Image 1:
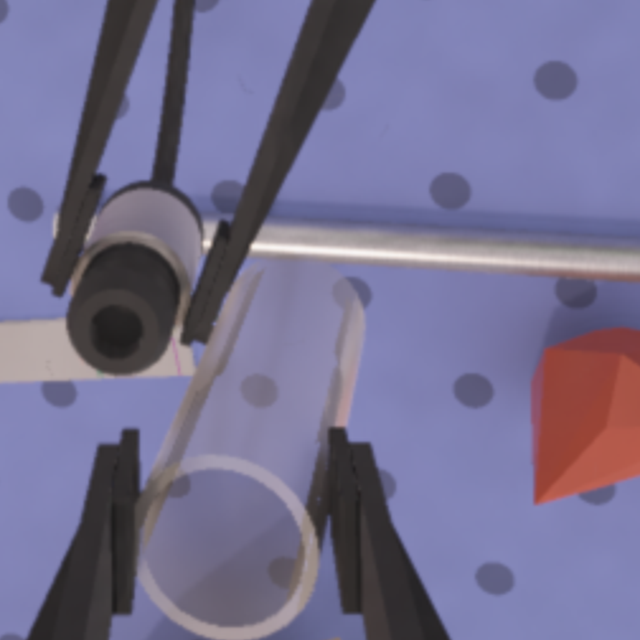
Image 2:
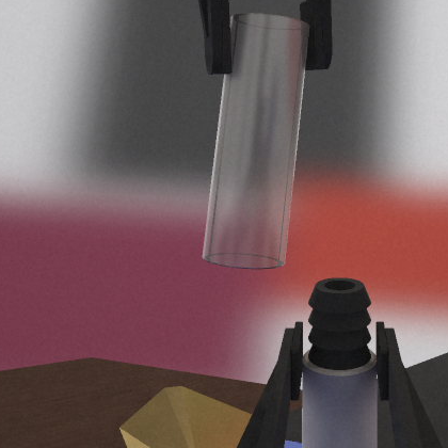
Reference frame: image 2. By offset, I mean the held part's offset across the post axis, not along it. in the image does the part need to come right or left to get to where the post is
right
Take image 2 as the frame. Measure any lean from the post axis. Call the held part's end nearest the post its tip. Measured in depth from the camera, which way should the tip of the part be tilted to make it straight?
Away from the camera
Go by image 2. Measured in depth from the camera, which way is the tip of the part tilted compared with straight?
Toward the camera
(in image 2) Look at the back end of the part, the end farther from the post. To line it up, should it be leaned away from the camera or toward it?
Toward it
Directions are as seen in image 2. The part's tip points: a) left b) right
a
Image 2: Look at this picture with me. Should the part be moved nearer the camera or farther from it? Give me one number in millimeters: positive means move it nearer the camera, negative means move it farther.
-11.4 mm
